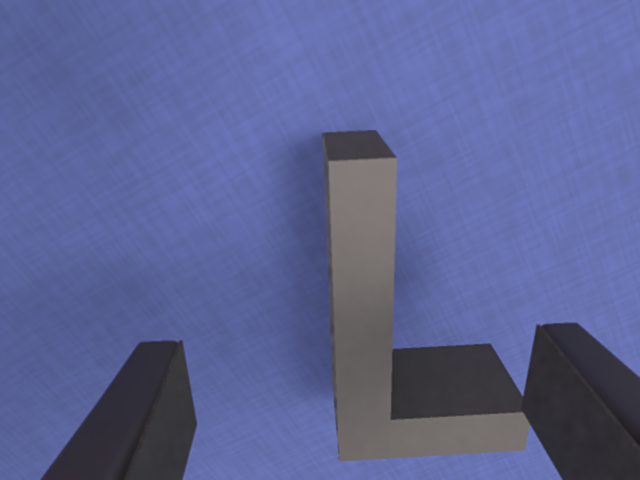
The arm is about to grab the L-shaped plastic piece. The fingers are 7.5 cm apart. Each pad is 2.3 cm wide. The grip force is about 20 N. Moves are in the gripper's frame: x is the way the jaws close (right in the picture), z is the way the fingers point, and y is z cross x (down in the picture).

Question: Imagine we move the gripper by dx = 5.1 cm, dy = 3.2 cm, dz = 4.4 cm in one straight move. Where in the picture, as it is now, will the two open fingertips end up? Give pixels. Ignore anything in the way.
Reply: (385, 363) and (606, 353)

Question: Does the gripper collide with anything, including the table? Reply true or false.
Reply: true

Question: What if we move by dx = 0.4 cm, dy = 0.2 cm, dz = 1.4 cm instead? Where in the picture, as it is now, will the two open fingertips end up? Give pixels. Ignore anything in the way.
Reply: (218, 350) and (518, 337)

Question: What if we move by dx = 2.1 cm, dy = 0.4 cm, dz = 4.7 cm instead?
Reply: (291, 290) and (526, 280)

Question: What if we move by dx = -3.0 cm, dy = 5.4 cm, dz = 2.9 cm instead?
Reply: (137, 459) and (370, 447)
